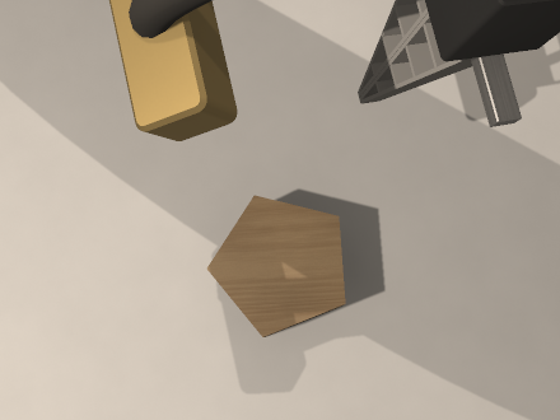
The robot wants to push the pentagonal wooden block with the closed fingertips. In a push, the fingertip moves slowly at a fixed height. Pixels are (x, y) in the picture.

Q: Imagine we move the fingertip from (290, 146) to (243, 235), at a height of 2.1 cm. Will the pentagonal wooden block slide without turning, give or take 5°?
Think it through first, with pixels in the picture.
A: In the picture, it goes mostly down.
The center of mass is at (282, 267).
The push's line passes left of the center of mass.
Pushing down, left of the center of mass, turns it counterclockwise.
Answer: No
